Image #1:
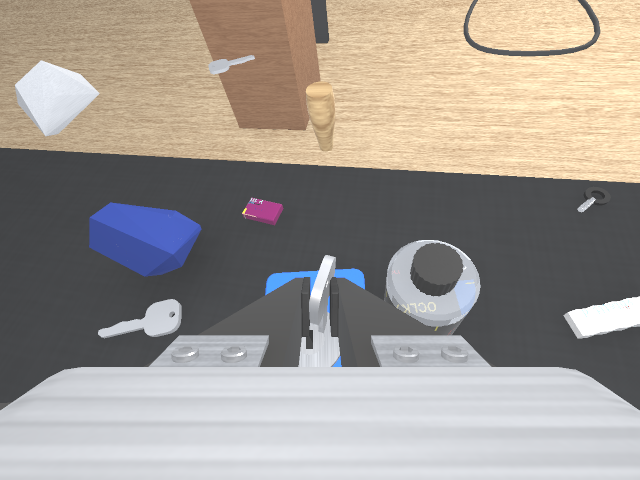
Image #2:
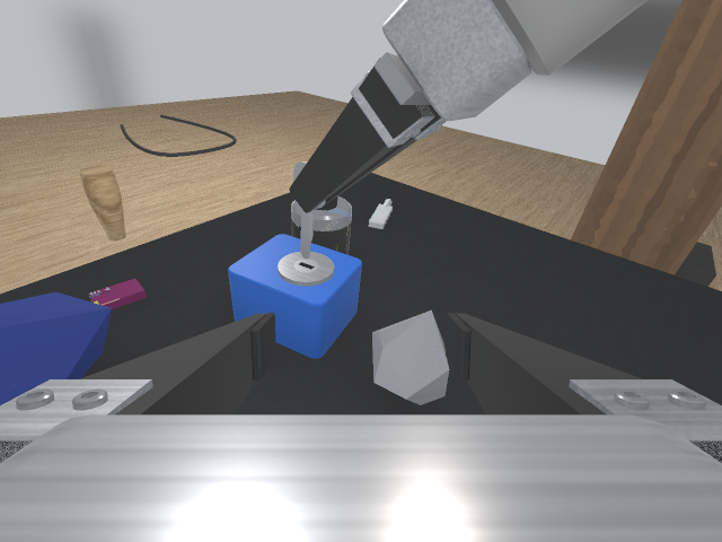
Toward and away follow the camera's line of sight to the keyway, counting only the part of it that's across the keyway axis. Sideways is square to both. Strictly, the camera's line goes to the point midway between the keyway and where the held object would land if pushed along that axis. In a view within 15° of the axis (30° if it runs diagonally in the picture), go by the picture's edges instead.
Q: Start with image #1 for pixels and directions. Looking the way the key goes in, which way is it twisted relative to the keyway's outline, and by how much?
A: Clockwise, 17.2°

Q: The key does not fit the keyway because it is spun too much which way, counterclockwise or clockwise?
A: clockwise

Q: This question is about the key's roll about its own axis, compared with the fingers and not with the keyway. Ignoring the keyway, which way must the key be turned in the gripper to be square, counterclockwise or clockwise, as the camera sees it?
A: It must be turned counterclockwise in the gripper.

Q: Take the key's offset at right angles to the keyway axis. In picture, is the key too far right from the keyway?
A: Yes

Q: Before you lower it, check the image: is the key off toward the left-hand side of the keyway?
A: No

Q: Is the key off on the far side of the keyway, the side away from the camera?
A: Yes

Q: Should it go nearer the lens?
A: Yes

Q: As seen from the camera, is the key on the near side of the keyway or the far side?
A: far

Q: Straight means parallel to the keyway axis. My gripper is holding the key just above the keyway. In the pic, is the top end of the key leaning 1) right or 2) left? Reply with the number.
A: 1
